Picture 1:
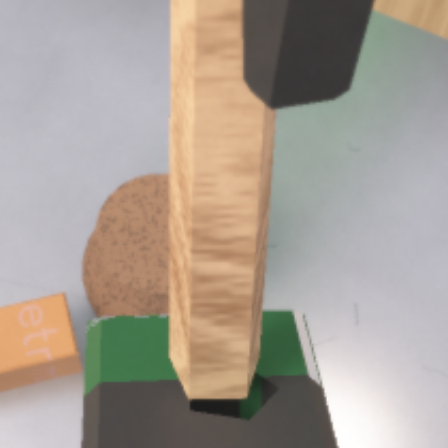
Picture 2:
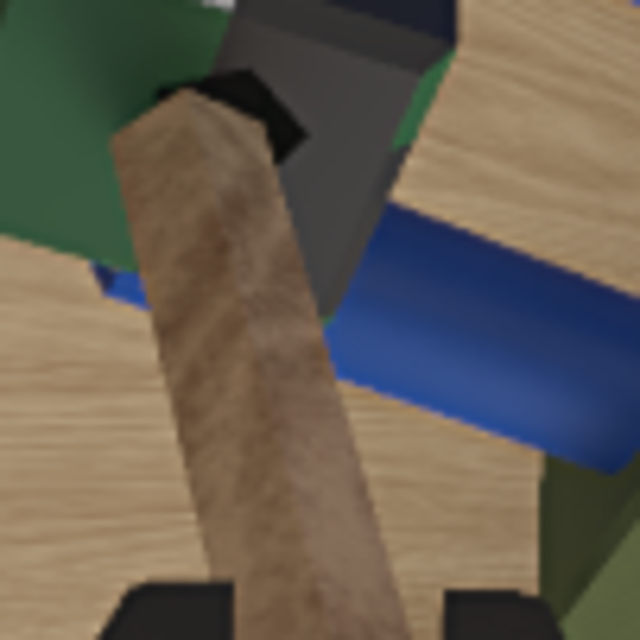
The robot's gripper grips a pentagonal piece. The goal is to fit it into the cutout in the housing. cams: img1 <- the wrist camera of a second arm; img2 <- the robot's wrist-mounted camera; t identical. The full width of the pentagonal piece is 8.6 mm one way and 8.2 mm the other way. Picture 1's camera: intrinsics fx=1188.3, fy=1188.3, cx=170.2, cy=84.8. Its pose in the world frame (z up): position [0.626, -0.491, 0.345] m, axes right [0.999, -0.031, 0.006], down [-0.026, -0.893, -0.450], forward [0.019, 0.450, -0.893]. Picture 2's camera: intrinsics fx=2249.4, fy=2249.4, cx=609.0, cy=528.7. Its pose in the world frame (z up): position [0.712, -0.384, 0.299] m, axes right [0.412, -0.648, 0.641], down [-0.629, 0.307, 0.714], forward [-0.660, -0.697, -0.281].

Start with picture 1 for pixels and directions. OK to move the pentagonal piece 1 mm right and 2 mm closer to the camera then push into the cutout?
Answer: No. Tilt the pentagonal piece's tail end 14.3° farther from the camera, pivoting on its leading end. Roll it 17.2° clockwise, as seen from its tail end. Then make that move, and push it straight in.
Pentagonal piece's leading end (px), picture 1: [215, 369]
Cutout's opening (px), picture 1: [229, 390]
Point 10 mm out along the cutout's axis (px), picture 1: [229, 298]
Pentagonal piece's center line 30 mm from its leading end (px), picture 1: [224, 118]
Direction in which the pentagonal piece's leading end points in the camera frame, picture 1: [0.00, 0.81, 0.59]
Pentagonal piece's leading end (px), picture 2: [186, 147]
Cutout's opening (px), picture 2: [226, 130]
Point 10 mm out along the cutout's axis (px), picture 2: [214, 245]
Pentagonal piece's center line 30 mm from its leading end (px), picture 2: [292, 558]
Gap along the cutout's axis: 1 mm
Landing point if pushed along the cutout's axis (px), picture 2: [187, 135]
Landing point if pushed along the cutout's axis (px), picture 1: [215, 378]
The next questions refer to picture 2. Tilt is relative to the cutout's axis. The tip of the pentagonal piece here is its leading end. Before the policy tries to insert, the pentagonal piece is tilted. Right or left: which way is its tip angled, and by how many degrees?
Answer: Left, 14.2 degrees
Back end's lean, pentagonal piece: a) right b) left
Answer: a
